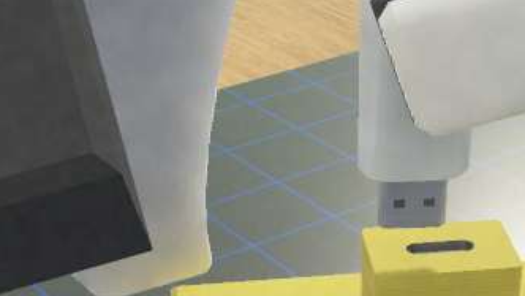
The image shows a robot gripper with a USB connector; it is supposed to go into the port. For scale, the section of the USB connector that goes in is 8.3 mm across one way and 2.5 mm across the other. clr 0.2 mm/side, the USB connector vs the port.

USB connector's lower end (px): [411, 225]
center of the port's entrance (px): [440, 247]
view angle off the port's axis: 61 degrees
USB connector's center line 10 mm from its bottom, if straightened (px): [414, 149]
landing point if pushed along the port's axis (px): [410, 251]
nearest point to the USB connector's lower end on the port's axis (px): [441, 221]

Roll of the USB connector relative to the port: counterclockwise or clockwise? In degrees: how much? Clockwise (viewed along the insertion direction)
0 degrees

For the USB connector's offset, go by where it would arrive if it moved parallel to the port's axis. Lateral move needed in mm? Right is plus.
3.6 mm

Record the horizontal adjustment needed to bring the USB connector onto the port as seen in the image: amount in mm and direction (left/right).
3.6 mm right

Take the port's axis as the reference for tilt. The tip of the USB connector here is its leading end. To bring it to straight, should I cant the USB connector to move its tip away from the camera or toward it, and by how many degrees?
Tip away from the camera, 6°

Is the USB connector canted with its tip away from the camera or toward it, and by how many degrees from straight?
Tip toward the camera, 6°

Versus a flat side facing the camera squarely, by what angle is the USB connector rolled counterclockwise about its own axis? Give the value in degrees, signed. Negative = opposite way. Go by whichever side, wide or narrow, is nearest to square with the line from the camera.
12

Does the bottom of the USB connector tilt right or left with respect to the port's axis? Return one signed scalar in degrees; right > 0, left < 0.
0

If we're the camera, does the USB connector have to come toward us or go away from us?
away from us

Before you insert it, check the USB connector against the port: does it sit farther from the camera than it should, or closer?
Closer
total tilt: 6 degrees
